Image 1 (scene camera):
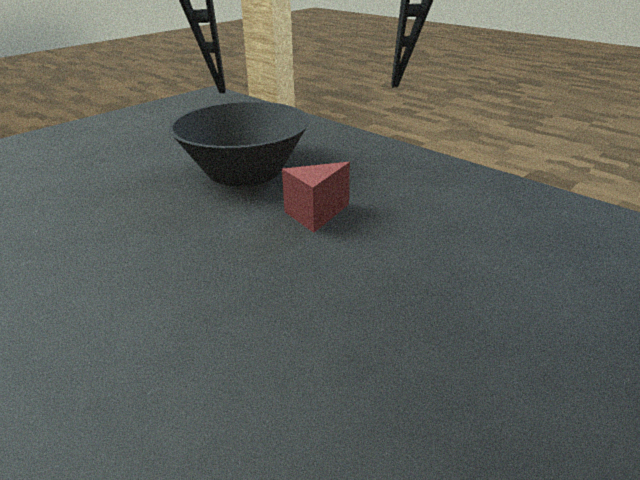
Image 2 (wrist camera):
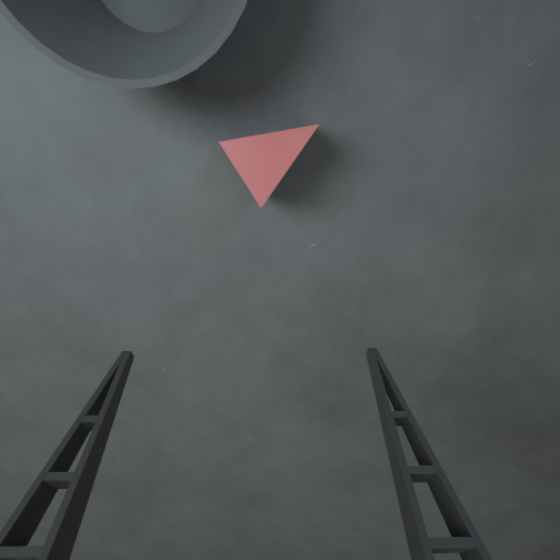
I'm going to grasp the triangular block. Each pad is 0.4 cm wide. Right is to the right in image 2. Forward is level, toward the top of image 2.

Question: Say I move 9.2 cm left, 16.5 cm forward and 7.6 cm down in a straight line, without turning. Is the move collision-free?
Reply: Yes
